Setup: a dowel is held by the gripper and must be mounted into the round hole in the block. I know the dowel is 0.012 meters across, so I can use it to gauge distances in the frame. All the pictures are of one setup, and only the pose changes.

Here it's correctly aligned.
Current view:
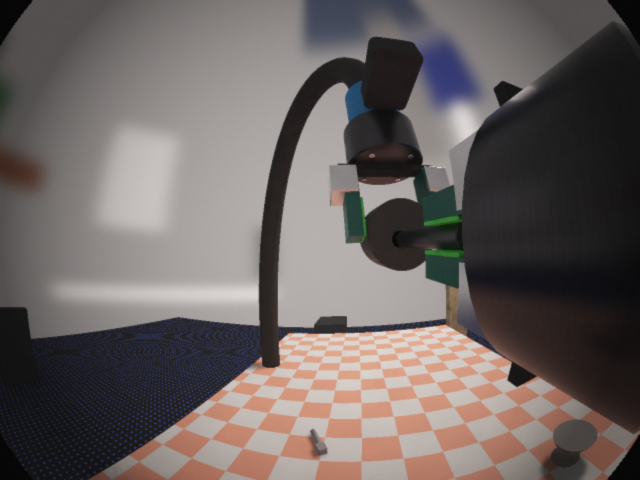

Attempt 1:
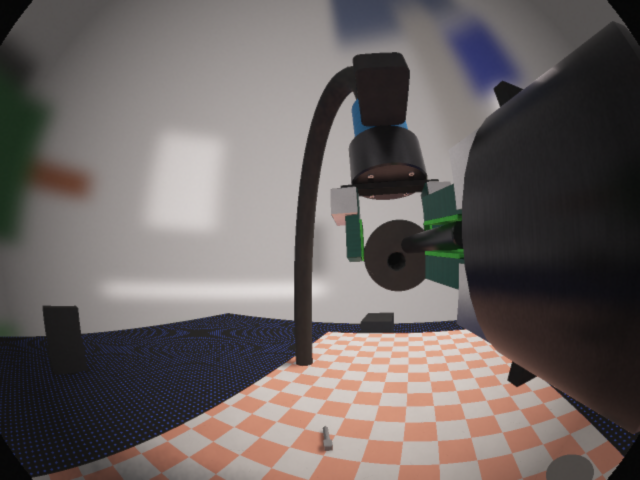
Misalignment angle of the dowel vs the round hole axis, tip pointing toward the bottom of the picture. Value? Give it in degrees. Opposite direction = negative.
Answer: 5.0
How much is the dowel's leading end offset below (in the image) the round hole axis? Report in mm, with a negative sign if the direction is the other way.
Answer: -12.3
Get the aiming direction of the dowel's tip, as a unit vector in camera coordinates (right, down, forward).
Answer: [0.06, 0.08, 0.99]
